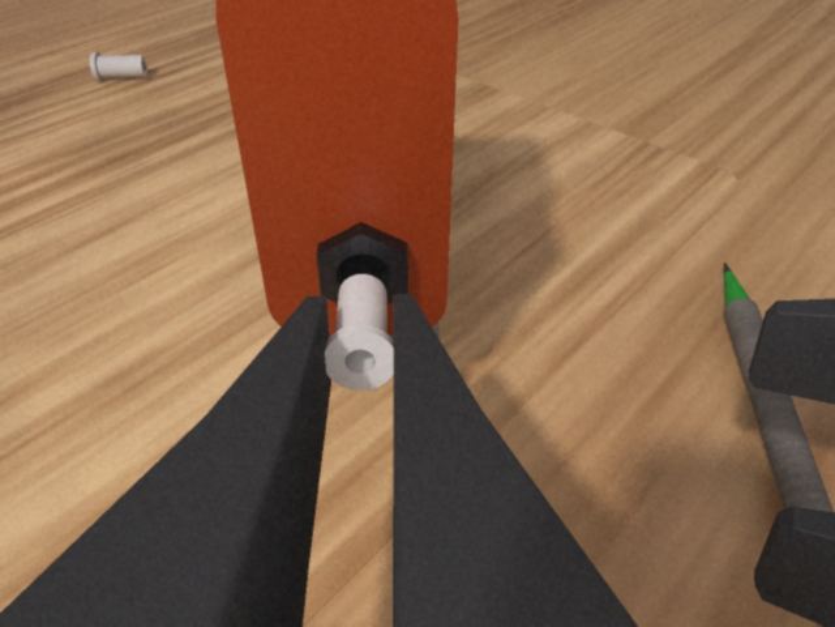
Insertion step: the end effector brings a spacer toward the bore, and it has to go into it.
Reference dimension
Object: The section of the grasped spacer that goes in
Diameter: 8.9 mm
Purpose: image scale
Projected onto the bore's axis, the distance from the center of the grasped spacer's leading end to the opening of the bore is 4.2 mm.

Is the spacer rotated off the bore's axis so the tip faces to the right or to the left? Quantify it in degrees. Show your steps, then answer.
Tip at x=362, y=294
20 mm back along its center line: x=360, y=358
If it were straight, that would be at x=359, y=372
The difference has a component of 0.1 px to the right
At about 6.07 px/mm, that's 0.1 / 6.07 = 0.0 mm
Its tail end leans asin(0.0 / 20) = 0° that way
Answer: 0 degrees
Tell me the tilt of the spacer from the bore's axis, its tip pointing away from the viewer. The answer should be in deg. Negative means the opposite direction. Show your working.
Tip at x=362, y=294
20 mm back along its center line: x=360, y=358
If it were straight, that would be at x=359, y=372
The difference has a component of 12.9 px toward the viewer
At about 4.22 px/mm, that's 12.9 / 4.22 = 3.1 mm
Its tail end leans asin(3.1 / 20) = 9° that way, so its tip points away from the viewer
Answer: +9
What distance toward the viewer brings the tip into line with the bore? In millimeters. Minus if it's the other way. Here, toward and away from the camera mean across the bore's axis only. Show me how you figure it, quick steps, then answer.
Tip at x=362, y=294, bore at x=363, y=276
Gap along the axis ≈ 4.2 mm
Pushed straight in, it lands at x=363, y=280
Its miss has a component of 4.6 px away from the viewer
Scale that way ≈ 4.07 px/mm
Offset = 4.6 / 4.07 = 1.1 mm
Answer: +1.1
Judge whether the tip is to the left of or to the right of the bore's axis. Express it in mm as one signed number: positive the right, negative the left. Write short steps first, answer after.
Tip at x=362, y=294, bore at x=363, y=276
Gap along the axis ≈ 4.2 mm
Pushed straight in, it lands at x=363, y=280
Its miss has a component of 0.0 px to the right
Scale that way ≈ 5.24 px/mm
Offset = 0.0 / 5.24 = 0.0 mm
Answer: 0.0
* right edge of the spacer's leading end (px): x=386, y=295
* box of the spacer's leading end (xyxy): [338, 274, 386, 314]
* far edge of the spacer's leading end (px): x=361, y=314
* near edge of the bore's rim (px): x=364, y=254
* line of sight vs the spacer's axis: 32 degrees
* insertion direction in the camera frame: [-0.03, -0.67, 0.75]
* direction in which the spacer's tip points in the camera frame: [-0.04, -0.54, 0.84]
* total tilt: 9 degrees
